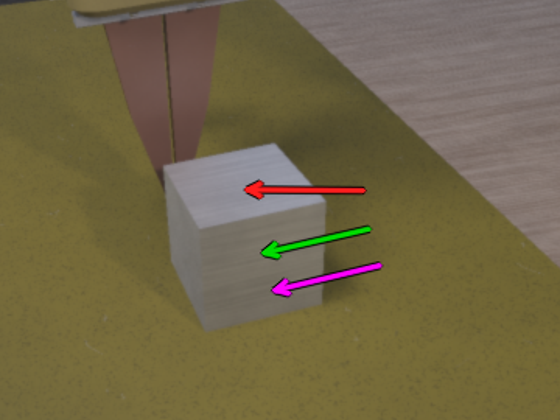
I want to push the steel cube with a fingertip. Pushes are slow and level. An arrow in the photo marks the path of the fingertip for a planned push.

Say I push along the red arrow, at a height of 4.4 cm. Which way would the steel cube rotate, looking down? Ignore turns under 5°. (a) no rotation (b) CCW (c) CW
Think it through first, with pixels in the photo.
The push goes from (363, 190) to (247, 189).
In the photo, it goes mostly left.
The center of mass is at (241, 234). Projected to the push's height, it's at (240, 211).
The push's line passes above the center of mass.
Pushing left, above the center of mass, turns it counterclockwise.
Answer: b
